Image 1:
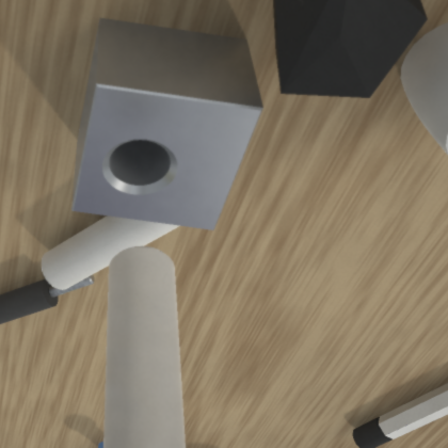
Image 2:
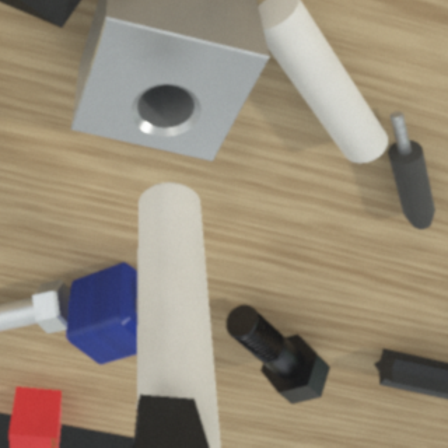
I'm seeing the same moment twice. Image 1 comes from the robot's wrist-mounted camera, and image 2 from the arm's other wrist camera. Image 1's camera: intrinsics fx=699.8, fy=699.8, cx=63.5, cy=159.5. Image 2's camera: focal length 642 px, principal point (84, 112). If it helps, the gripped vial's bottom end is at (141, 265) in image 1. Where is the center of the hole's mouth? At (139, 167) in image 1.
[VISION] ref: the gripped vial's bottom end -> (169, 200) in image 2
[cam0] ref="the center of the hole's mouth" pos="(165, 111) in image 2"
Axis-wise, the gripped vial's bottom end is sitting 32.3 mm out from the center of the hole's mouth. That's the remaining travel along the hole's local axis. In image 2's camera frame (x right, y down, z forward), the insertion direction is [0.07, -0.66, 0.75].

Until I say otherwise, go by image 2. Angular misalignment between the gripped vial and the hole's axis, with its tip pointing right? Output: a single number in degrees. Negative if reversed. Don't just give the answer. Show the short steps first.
Tip at (169, 200)
30 mm back along its center line: (173, 313)
If it were straight, that would be at (172, 313)
The difference has a component of 0.4 px right
At about 4.96 px/mm, that's 0.4 / 4.96 = 0.1 mm
Its rear end leans asin(0.1 / 30) = 0° that way
Final answer: 0
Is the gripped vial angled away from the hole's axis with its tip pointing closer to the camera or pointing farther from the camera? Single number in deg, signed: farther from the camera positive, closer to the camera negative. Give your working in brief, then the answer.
Tip at (169, 200)
30 mm back along its center line: (173, 313)
If it were straight, that would be at (172, 313)
The difference has a component of 0.4 px farther from the camera
At about 2.68 px/mm, that's 0.4 / 2.68 = 0.1 mm
Its rear end leans asin(0.1 / 30) = 0° that way
Final answer: 0
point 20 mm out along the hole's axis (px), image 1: (140, 225)
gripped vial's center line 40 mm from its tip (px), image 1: (144, 438)
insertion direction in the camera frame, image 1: [0.07, -0.66, 0.75]
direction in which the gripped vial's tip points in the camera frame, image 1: [0.07, -0.66, 0.74]
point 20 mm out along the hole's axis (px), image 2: (167, 163)
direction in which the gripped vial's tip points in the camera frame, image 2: [0.07, -0.66, 0.74]
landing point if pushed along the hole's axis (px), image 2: (166, 111)
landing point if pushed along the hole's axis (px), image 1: (139, 168)
